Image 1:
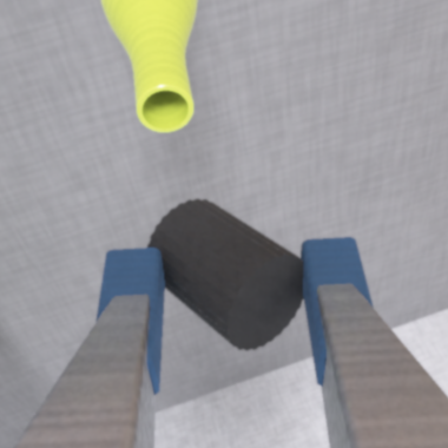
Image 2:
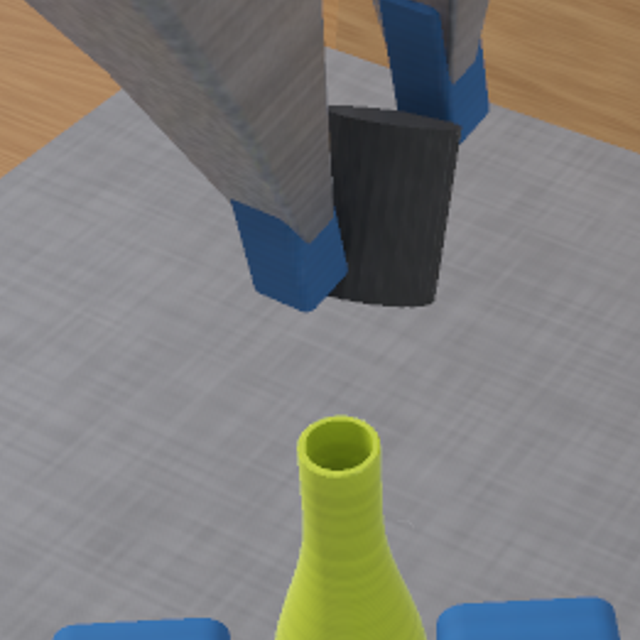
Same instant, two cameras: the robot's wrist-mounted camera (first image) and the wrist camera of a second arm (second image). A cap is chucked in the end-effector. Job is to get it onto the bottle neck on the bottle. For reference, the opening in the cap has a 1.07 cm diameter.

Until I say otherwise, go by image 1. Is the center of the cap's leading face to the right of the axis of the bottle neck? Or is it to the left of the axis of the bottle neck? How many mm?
0.4 mm right

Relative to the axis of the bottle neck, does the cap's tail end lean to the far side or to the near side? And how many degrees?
11° to the near side

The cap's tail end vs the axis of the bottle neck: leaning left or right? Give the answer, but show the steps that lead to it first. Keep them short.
Leading end at (186, 242)
10 mm back along its center line: (227, 272)
If it were straight, that would be at (193, 294)
The difference has a component of 36.3 px right
At about 6.95 px/mm, that's 36.3 / 6.95 = 5.2 mm
Its tail end leans asin(5.2 / 10) = 31° that way, so its leading end points left
Final answer: Right

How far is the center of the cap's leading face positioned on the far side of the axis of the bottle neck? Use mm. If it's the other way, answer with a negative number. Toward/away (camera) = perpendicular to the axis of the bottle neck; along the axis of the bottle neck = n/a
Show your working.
Image 1: leading end at (186, 242), bottle neck at (165, 110)
Image 2: leading end at (367, 291), bottle neck at (338, 445)
Let g be the gap along the axis, d the offset away from image 1's camera, and s the offset to the right in image 1
s ≈ 0.4 mm
In image 1 it looks 20.3 mm out along the axis: 0.59 g + 0.81 d = 20.3
In image 2 it looks 16.7 mm out along the axis: 0.68 g - 0.46 d + 0.58 s = 16.7
Solving: g = 27.6 mm, d = 5.0 mm
Final answer: +5.0
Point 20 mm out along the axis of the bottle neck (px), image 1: (176, 185)
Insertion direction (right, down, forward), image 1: [-0.15, -0.73, 0.66]
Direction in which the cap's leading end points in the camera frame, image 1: [-0.63, -0.43, 0.65]
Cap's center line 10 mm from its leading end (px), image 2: (381, 200)
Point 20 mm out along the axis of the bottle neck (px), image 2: (332, 326)
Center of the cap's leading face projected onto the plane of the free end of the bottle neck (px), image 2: (374, 460)
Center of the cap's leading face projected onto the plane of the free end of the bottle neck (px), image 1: (170, 131)

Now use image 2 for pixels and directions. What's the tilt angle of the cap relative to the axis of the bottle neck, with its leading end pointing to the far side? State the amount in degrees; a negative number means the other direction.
-32

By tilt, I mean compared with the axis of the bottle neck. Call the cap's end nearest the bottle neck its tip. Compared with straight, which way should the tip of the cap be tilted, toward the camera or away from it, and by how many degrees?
Away from the camera, 32°

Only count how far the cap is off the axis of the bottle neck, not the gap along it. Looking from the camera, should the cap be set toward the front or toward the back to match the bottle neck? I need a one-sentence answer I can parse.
It should be set toward the back.

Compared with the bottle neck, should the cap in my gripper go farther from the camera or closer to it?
It should go farther from the camera.
